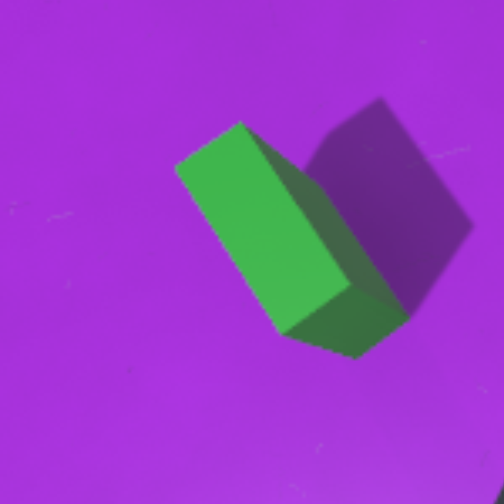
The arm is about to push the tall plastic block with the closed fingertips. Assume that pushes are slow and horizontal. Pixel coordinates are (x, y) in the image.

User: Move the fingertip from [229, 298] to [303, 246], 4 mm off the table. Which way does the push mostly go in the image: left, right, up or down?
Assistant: right

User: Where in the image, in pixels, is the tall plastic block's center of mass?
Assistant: [303, 250]

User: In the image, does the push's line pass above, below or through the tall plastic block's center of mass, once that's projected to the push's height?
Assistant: Above it

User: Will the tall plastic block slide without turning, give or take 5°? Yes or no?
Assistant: No
